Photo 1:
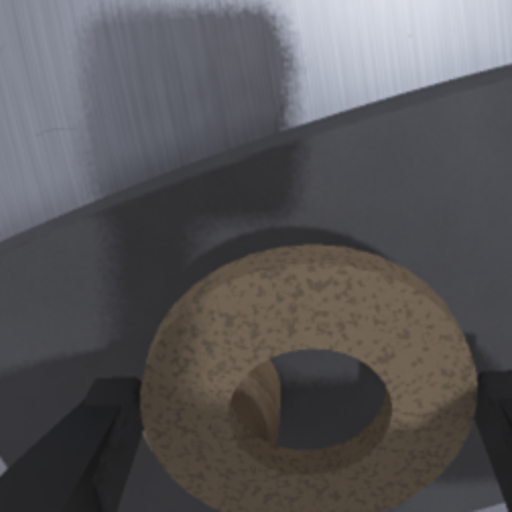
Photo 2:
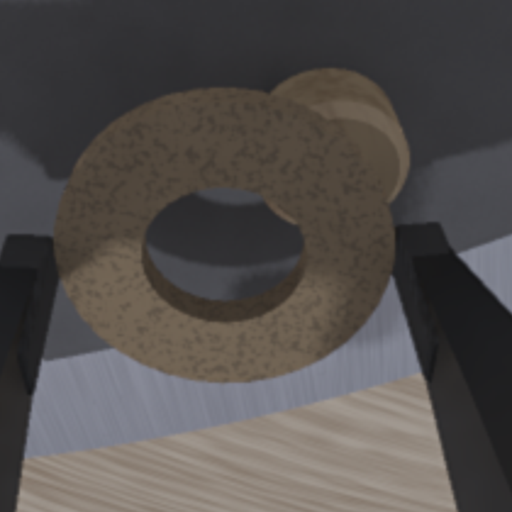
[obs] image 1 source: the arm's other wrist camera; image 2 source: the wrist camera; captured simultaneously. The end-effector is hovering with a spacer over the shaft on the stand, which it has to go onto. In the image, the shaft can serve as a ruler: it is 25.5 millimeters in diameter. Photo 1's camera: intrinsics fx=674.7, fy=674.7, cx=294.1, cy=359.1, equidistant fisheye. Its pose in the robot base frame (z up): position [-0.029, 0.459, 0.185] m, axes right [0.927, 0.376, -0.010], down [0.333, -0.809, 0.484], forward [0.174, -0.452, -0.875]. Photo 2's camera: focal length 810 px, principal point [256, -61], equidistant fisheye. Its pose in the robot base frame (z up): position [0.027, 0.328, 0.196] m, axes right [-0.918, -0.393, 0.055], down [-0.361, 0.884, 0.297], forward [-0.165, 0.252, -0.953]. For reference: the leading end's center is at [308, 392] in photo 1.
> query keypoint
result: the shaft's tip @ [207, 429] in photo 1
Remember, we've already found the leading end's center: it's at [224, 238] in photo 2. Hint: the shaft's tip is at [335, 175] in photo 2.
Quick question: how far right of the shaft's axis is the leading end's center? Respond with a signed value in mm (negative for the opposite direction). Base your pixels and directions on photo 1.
16.6

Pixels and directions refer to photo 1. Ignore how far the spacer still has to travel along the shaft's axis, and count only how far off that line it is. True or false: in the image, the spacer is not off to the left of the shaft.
True

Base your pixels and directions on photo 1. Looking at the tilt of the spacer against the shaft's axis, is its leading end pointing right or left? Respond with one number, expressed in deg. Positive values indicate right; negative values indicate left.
-3

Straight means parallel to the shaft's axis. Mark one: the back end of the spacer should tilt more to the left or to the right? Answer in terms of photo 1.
left

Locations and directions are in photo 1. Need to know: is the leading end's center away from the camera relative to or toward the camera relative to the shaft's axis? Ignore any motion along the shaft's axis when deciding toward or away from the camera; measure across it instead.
Toward

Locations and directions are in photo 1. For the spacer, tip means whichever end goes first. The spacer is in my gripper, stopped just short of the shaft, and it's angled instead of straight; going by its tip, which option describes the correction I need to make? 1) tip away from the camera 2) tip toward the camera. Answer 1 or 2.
1

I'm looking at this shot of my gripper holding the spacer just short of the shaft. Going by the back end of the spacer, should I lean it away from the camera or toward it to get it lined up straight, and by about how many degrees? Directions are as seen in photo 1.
Toward the camera, 6°
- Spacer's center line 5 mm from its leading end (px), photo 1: [310, 411]
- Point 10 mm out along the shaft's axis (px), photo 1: [200, 464]
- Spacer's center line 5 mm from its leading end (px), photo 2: [223, 254]
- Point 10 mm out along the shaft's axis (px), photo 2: [344, 211]
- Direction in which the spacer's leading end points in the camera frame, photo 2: [-0.01, -0.19, 0.98]
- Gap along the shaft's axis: 3.2 mm
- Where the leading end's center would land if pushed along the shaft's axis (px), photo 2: [224, 226]
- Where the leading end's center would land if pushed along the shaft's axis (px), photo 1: [308, 382]

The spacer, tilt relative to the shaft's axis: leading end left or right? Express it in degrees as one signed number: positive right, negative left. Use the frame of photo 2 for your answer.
2
